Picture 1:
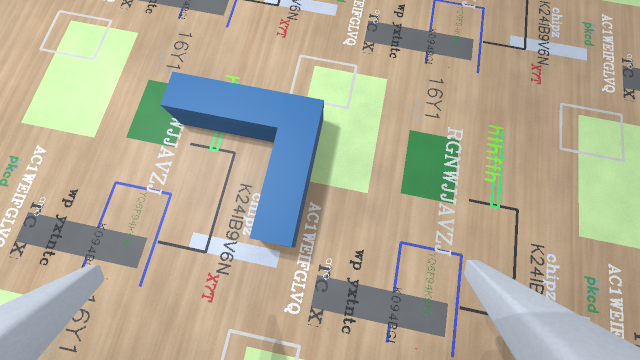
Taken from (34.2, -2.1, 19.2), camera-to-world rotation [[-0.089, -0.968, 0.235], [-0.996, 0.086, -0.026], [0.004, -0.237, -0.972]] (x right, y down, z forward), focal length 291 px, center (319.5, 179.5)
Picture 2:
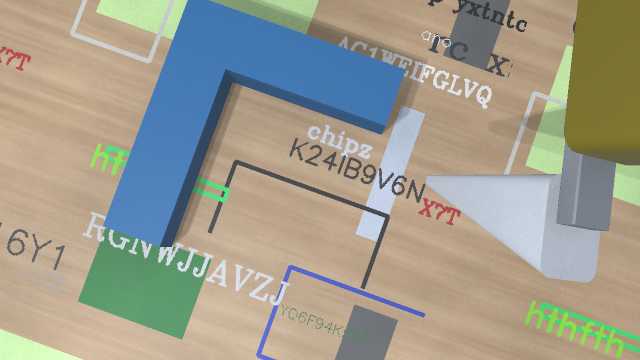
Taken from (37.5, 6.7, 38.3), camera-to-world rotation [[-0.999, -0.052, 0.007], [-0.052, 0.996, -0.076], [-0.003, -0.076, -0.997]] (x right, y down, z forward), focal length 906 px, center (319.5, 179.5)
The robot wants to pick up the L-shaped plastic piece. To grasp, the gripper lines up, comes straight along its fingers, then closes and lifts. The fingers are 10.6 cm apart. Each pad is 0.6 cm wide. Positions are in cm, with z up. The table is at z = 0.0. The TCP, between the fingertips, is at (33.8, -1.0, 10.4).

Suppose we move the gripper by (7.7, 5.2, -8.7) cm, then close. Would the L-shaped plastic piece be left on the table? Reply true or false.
true
